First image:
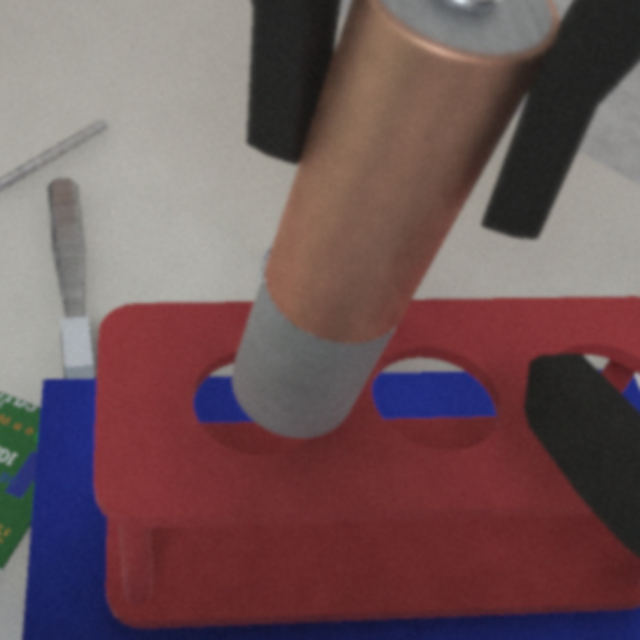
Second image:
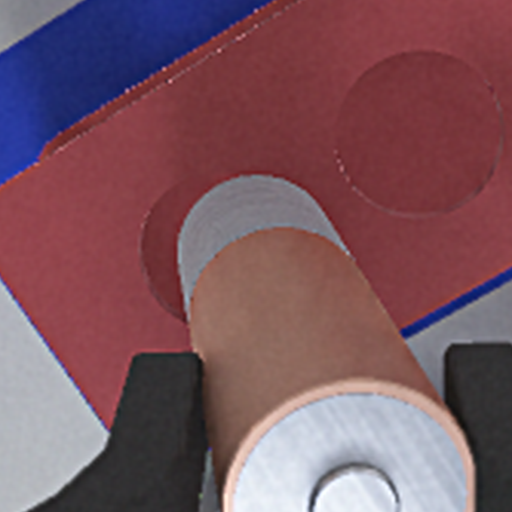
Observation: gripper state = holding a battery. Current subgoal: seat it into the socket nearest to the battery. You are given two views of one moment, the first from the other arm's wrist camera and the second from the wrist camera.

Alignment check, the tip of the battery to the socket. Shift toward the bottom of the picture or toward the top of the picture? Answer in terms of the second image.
Down
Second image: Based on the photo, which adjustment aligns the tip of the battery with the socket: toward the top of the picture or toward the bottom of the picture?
Down
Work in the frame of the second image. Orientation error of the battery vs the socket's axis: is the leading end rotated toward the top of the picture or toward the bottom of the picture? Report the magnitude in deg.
Up, 1 deg
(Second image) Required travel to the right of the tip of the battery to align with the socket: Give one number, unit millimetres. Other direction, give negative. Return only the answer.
-4.4
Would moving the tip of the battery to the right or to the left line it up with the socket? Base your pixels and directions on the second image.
Left
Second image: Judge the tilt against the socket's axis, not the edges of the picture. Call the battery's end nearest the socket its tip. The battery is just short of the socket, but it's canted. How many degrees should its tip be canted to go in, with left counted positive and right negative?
-8°
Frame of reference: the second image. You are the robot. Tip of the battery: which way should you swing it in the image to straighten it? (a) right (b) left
a
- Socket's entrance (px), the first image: (258, 399)
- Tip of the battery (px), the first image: (292, 385)
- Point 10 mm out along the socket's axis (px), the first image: (263, 358)
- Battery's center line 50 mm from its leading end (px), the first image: (405, 124)
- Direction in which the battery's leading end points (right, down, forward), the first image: [-0.16, 0.56, 0.81]
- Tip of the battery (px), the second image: (255, 251)
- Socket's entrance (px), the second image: (220, 253)
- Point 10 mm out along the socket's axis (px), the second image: (215, 276)
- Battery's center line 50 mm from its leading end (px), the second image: (319, 418)
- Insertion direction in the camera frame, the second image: [-0.01, -0.31, 0.95]
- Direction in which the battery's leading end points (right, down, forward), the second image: [-0.15, -0.33, 0.93]
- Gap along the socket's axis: 4.8 mm
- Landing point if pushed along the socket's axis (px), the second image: (257, 241)
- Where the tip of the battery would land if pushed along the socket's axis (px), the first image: (288, 404)
